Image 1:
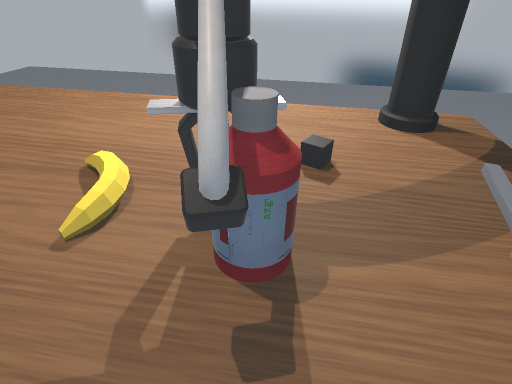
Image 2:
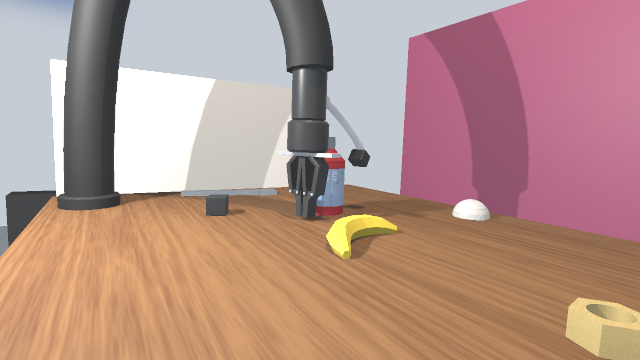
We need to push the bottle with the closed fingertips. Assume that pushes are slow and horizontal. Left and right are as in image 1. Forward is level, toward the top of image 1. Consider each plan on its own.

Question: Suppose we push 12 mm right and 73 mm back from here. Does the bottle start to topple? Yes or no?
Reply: No

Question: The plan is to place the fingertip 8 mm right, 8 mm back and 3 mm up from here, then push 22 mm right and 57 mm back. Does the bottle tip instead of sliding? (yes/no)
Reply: no

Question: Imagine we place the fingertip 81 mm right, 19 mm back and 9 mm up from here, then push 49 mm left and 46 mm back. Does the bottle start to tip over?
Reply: No

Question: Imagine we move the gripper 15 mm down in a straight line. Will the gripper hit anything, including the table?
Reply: Yes

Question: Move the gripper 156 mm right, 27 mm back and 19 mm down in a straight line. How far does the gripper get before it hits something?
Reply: About 51 mm
